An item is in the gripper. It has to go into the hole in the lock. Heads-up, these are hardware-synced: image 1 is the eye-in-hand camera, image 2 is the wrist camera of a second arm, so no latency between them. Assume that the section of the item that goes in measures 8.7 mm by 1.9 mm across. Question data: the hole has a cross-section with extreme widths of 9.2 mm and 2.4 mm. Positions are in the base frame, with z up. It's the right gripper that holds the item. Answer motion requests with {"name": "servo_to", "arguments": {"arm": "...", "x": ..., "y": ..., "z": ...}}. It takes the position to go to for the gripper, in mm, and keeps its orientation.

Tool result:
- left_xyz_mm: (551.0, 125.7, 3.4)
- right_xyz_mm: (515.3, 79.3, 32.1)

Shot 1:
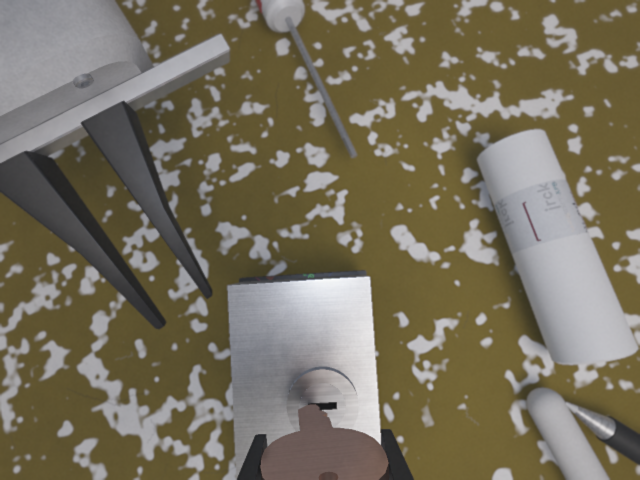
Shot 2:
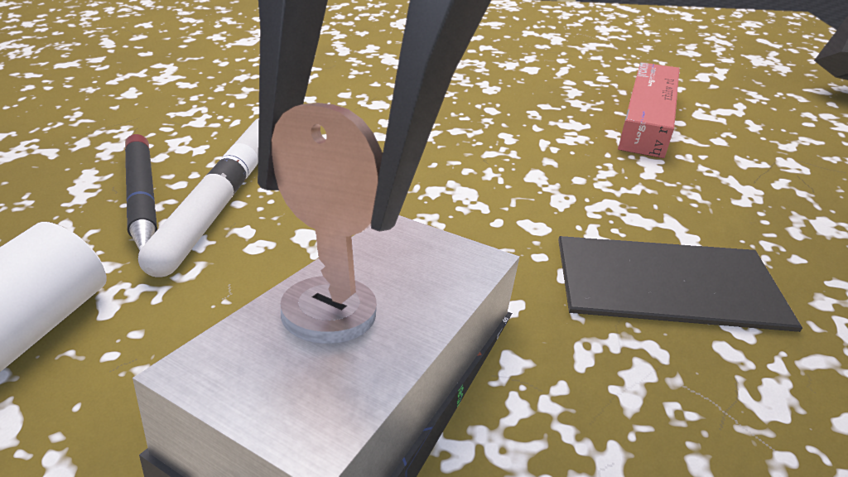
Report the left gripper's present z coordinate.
3.4
